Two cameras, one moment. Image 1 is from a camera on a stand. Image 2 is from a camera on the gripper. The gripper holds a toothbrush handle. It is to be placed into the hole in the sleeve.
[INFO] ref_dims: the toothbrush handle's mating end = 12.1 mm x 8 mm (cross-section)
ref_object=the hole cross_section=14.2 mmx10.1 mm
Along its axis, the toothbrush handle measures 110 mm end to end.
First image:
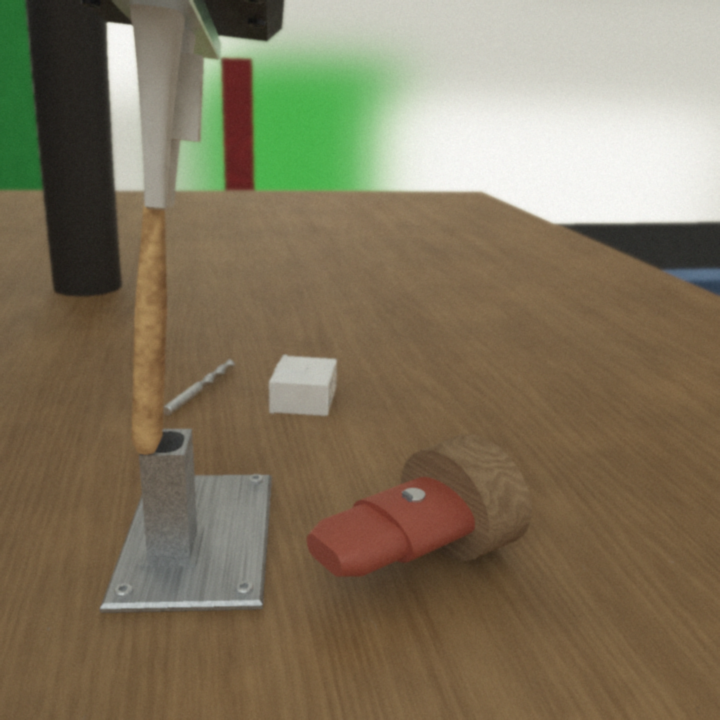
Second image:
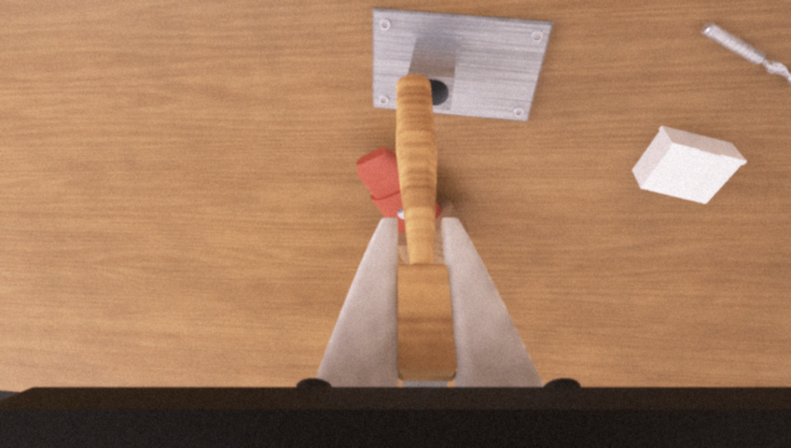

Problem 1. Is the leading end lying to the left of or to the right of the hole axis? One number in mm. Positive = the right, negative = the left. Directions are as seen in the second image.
-7
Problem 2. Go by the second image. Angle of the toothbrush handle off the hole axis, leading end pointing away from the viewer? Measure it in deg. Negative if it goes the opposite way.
-4
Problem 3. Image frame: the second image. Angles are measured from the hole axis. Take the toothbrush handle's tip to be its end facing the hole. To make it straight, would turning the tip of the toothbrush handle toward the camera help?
No
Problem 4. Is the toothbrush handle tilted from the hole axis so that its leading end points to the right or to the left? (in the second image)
Left
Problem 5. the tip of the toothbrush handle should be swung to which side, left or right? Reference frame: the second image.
right
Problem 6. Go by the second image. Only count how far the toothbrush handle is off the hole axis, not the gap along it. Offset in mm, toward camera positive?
4 mm
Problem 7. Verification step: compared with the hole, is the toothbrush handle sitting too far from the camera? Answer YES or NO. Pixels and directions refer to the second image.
NO
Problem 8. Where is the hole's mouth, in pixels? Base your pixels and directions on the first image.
[166, 441]
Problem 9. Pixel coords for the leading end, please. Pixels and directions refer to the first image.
[146, 449]
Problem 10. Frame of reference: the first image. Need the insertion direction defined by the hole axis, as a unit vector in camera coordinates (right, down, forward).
[-0.03, 0.93, 0.36]
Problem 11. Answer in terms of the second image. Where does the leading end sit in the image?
[413, 80]
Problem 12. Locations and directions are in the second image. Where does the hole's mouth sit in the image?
[429, 92]
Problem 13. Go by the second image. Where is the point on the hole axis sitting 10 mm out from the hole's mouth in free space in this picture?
[427, 105]
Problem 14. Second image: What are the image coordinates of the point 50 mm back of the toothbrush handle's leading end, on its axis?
[417, 170]
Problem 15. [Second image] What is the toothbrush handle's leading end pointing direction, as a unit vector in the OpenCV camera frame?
[0.00, -0.72, 0.69]
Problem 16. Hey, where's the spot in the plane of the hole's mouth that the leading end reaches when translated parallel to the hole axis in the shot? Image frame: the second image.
[413, 79]
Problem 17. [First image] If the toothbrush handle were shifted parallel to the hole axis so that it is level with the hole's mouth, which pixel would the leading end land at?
[147, 451]
